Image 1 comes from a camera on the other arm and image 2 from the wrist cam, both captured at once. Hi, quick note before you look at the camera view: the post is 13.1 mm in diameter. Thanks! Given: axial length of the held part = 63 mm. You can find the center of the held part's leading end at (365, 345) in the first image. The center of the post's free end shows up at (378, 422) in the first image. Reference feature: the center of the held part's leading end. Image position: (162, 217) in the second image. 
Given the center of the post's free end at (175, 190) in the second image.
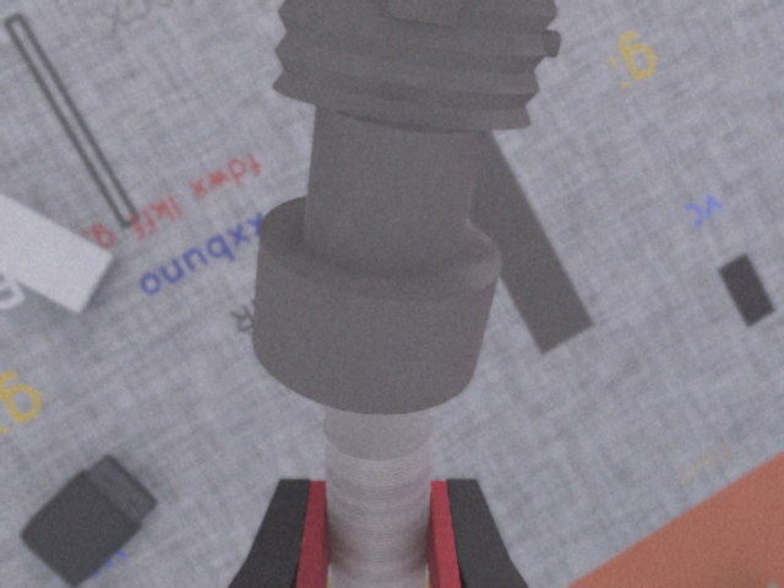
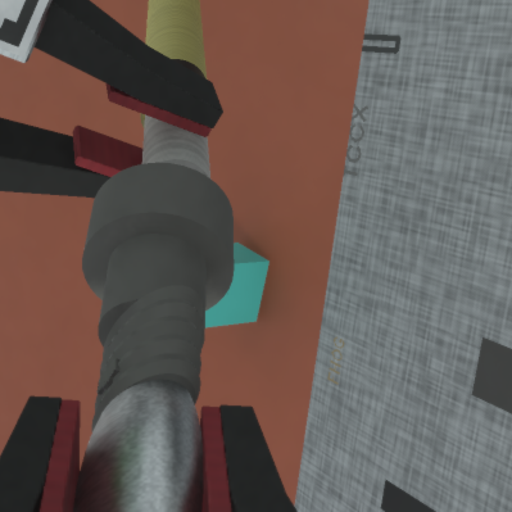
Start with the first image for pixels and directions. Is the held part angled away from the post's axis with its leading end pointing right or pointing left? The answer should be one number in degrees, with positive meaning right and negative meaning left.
-8.0
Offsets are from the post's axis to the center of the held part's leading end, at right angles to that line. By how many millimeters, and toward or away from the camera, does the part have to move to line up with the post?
3.4 mm away from the camera.
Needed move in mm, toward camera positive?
-3.4 mm
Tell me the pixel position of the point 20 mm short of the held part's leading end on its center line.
(393, 167)
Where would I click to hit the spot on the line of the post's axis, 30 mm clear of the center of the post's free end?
(378, 186)
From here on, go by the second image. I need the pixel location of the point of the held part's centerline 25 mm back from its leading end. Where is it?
(151, 330)
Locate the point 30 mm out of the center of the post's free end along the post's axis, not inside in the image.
(176, 293)
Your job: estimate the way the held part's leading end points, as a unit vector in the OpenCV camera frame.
[0.09, -0.65, 0.75]
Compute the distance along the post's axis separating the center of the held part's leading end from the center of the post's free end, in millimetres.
13.4
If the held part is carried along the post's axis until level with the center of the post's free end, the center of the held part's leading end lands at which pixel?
(162, 177)
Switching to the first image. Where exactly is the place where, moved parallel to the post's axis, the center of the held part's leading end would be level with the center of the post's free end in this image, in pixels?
(366, 441)
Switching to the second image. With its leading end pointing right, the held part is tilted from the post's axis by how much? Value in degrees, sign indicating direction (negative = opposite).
3.1
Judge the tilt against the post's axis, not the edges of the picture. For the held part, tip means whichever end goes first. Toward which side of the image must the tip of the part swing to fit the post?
Left
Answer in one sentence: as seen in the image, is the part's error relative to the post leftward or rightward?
Its error is leftward.
